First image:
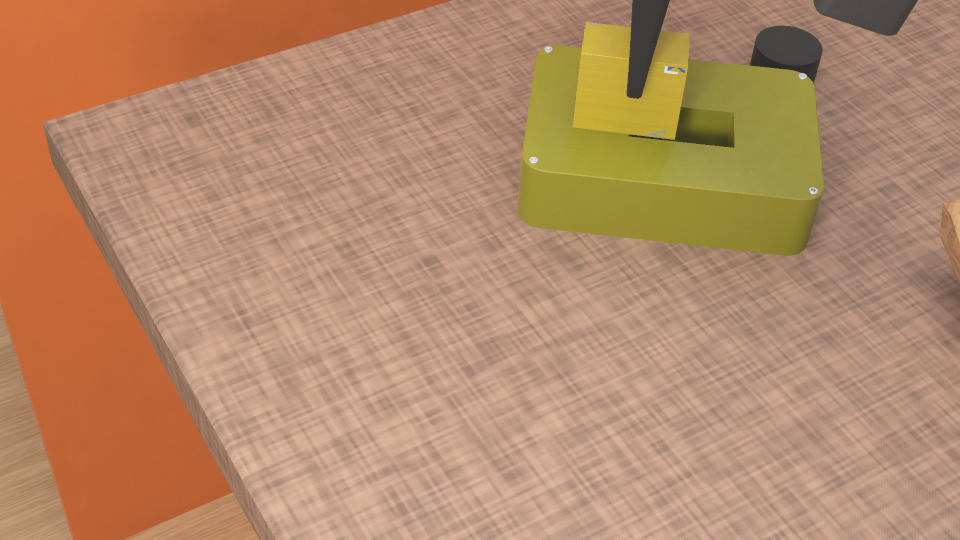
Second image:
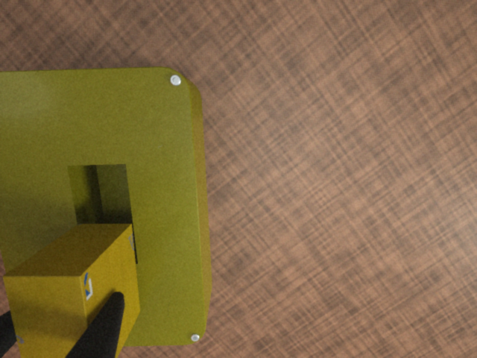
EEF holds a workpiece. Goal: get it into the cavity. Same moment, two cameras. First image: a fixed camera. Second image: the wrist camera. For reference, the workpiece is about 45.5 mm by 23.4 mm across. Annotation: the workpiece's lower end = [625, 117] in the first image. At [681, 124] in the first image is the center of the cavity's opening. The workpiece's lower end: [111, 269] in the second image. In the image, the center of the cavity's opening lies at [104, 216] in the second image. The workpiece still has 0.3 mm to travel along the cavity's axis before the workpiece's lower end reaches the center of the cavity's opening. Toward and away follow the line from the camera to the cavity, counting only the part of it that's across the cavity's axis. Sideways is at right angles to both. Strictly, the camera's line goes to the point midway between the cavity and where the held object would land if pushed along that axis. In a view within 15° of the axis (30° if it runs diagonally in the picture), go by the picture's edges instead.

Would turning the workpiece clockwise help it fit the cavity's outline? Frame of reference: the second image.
No.
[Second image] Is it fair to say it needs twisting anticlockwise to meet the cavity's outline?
Yes
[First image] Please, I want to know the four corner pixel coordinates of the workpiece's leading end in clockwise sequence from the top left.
[577, 95], [676, 107], [674, 140], [572, 127]
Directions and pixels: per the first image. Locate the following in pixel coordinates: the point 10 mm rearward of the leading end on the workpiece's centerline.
[627, 100]
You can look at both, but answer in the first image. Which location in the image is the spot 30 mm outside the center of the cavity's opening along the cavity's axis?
[692, 70]
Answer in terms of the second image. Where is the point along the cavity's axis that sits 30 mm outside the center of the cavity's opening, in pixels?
[61, 249]
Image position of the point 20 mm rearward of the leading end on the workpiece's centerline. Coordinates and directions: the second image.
[87, 297]
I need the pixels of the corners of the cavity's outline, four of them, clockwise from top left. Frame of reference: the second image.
[67, 165], [125, 164], [138, 264], [84, 265]
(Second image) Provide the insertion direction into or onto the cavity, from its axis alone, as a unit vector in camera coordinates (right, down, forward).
[0.00, -0.22, 0.97]
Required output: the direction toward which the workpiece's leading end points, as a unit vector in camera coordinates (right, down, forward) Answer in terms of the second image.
[0.00, -0.23, 0.97]
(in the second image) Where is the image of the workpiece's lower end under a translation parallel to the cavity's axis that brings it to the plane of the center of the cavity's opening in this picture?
[111, 268]
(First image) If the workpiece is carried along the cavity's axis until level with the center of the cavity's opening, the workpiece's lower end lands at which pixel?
[625, 118]
